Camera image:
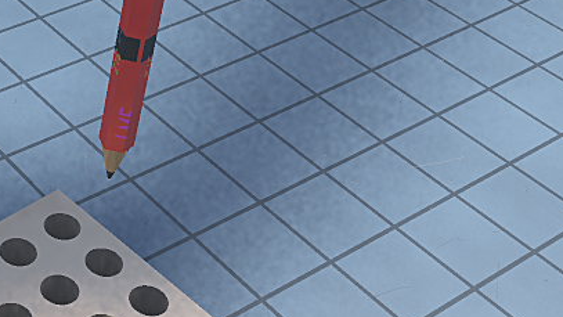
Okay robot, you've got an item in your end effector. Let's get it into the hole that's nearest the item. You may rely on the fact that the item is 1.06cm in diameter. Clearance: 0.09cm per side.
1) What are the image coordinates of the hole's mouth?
(103, 262)
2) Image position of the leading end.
(109, 177)
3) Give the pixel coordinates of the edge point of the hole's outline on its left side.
(84, 258)
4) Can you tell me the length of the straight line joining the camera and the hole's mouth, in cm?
37.2 cm
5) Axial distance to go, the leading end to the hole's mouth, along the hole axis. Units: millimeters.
37.8 mm
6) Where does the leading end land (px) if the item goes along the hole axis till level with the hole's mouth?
(92, 262)
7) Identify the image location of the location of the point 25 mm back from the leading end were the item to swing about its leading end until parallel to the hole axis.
(121, 114)
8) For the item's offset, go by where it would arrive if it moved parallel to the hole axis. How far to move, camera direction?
1.2 mm away from the camera.
